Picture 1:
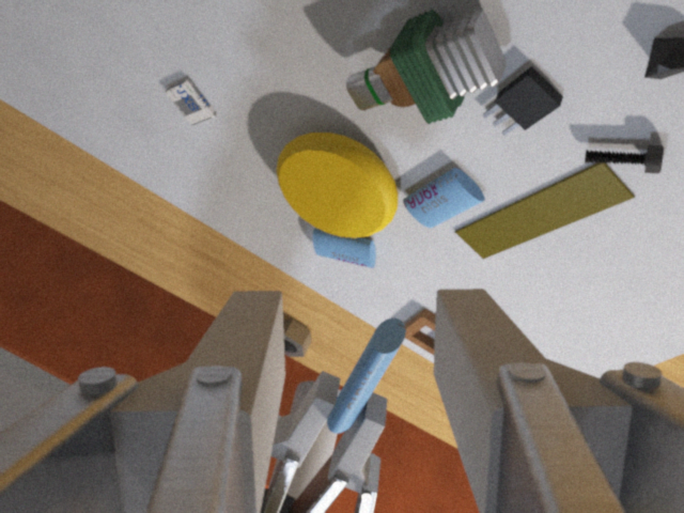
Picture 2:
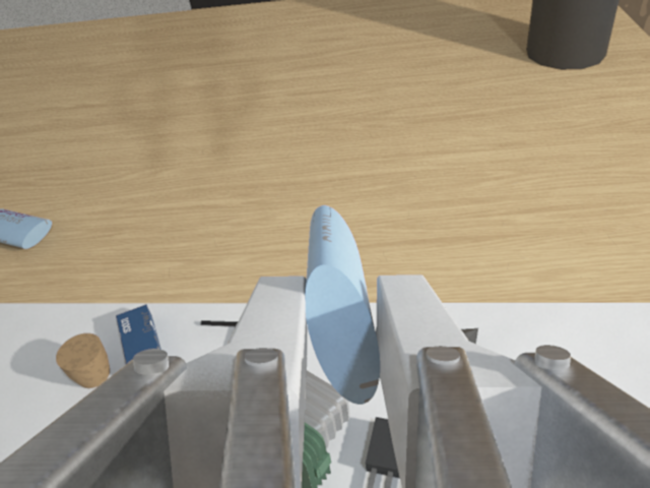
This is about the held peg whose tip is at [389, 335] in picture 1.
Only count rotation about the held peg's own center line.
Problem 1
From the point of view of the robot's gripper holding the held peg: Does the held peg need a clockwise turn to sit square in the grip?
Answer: Yes

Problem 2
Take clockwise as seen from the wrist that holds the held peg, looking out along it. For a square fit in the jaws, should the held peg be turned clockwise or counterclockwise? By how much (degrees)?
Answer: 16° clockwise

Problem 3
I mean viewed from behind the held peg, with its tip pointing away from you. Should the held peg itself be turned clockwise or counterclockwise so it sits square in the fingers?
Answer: Clockwise
